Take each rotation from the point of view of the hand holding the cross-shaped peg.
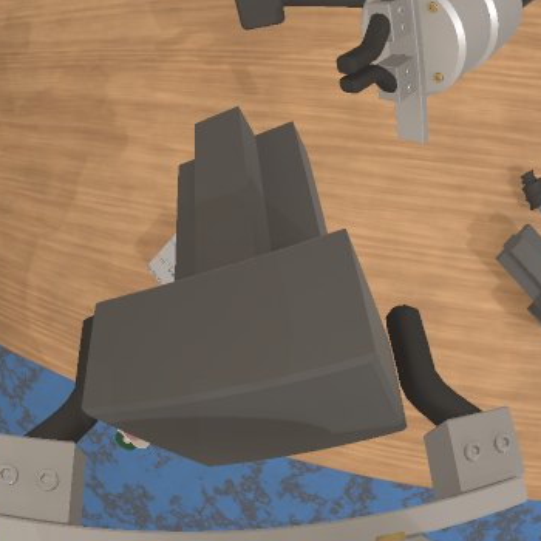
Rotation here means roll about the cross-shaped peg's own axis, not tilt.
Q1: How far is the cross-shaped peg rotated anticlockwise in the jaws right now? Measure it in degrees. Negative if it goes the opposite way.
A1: 28

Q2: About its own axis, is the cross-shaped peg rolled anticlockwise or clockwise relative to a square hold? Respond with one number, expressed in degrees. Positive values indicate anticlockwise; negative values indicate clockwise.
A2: 28
